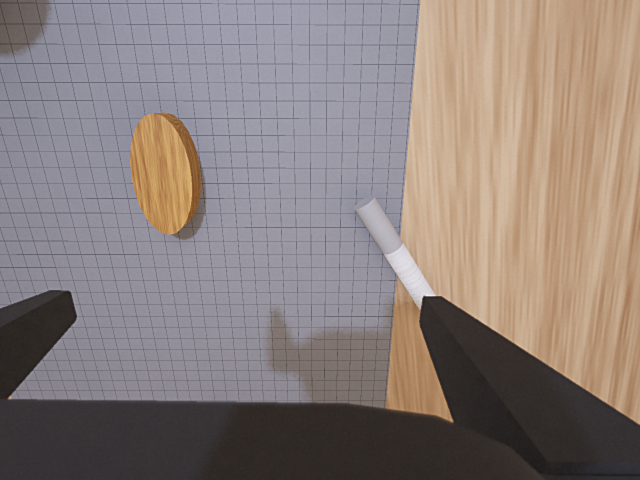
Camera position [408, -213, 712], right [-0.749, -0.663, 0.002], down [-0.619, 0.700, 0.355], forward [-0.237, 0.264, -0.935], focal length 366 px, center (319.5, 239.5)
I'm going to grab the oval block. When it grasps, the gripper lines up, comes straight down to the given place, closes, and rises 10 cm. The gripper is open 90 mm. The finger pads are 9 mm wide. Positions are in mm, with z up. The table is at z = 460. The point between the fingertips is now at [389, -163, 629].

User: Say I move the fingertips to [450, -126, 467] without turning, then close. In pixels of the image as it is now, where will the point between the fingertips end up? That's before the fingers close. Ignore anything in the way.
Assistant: [184, 161]

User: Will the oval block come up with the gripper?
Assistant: Yes.
